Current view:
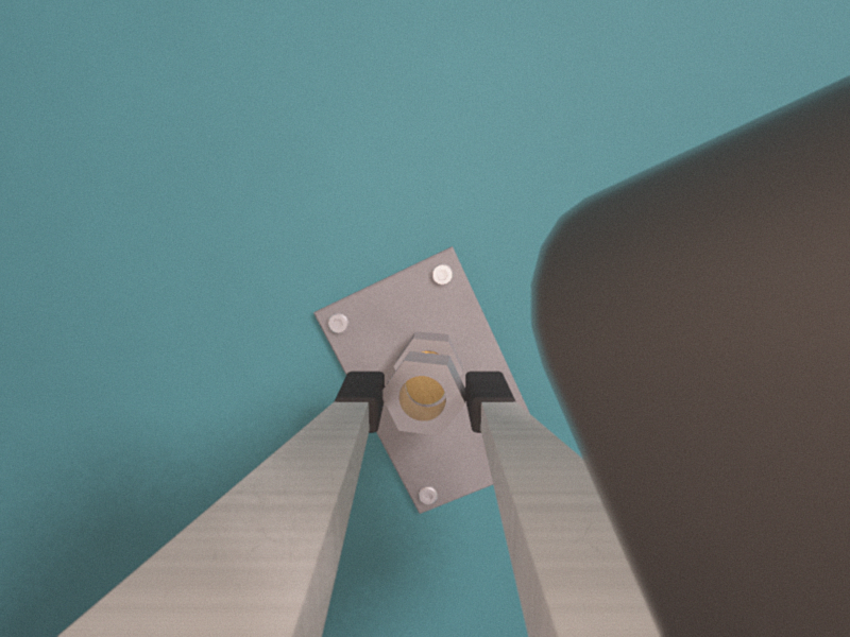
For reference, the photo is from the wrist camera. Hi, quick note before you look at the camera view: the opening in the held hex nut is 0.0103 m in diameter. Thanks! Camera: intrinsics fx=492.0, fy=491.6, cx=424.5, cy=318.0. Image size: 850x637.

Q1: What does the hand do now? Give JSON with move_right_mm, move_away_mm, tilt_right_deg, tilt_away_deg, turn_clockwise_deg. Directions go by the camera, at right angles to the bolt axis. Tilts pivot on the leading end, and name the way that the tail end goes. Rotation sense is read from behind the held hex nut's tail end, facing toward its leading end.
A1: {"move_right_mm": -0.2, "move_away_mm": 1.2, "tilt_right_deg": 4, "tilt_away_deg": 1, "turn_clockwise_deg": 0}
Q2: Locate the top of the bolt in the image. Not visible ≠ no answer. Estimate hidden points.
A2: (426,386)
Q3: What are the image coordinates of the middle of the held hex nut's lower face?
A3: (427,386)
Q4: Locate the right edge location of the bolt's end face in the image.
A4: (446,389)
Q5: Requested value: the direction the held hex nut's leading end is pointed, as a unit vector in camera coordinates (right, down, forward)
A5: [0.12, -0.19, 0.97]
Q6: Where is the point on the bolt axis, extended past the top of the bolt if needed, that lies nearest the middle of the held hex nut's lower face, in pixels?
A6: (425,390)
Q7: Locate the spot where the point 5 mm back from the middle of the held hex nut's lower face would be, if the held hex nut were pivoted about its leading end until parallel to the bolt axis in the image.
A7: (426,393)
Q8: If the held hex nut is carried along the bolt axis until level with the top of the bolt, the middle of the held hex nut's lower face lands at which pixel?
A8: (427,381)
